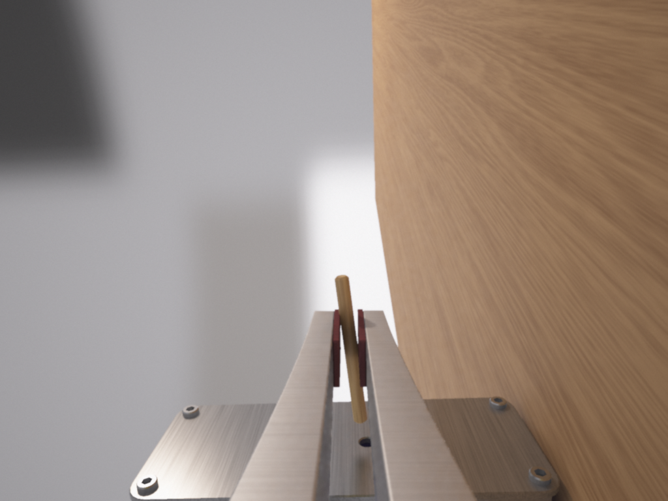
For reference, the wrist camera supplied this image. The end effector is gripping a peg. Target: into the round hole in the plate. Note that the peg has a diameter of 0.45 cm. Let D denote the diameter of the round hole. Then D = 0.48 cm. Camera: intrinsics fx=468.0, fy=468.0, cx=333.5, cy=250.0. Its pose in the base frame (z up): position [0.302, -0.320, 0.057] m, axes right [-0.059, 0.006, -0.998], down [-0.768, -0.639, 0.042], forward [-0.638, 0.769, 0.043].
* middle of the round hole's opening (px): (366, 441)
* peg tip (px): (360, 420)
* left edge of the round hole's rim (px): (359, 442)
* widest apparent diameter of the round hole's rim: 15 px
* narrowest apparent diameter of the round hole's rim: 9 px
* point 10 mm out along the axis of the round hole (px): (365, 414)
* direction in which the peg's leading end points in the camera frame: [0.13, 0.97, 0.21]
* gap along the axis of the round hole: 7 mm
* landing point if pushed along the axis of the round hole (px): (361, 440)
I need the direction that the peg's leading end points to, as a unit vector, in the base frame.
[-0.89, -0.46, -0.08]
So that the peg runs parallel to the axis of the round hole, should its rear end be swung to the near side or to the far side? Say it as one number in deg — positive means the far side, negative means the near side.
0
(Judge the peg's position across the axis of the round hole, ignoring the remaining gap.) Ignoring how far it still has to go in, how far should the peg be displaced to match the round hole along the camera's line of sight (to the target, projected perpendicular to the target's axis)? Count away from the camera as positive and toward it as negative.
-1 mm
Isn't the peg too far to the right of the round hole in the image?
No
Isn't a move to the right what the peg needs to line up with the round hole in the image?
Yes
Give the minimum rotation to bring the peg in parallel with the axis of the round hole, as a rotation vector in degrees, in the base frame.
[-2, 4, 0]
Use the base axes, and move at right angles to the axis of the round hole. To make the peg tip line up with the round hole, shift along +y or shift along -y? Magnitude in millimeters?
1 mm -y
